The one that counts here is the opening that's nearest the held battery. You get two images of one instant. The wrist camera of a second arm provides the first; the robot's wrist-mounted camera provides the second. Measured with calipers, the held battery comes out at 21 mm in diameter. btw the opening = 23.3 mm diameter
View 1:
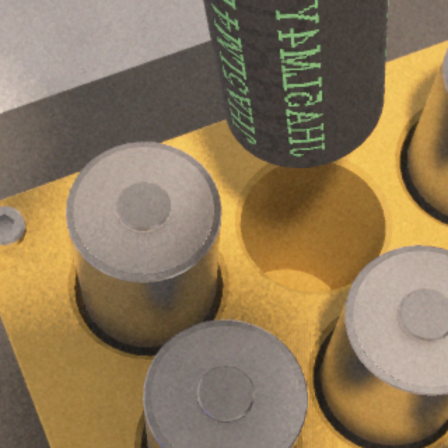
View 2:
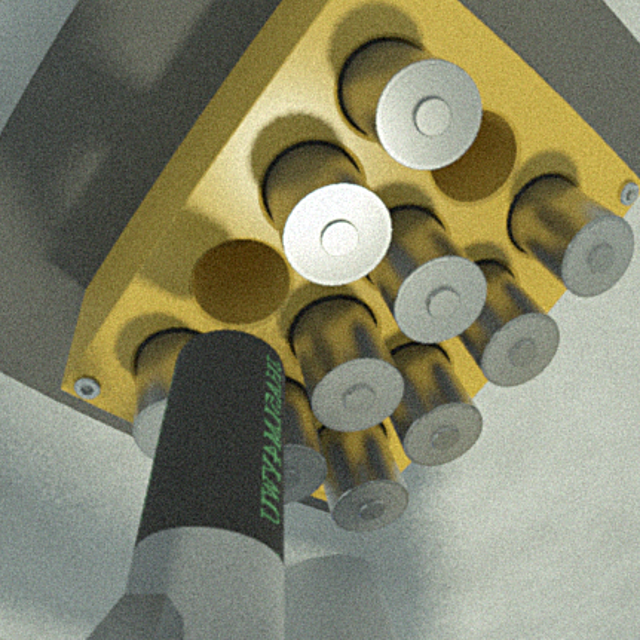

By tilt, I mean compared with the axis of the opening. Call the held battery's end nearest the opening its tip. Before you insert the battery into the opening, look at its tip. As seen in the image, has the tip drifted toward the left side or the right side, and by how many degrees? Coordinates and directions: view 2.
The right side, 9 degrees
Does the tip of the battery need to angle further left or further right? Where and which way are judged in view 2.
Further left
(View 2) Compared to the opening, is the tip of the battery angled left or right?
Right.
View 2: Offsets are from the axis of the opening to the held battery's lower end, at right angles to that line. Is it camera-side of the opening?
No.
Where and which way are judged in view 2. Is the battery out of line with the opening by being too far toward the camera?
No
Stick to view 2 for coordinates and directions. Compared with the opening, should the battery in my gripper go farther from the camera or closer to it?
It should go closer to the camera.
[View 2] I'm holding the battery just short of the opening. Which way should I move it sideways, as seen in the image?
Right.
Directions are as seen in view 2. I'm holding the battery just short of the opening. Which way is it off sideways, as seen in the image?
Left.
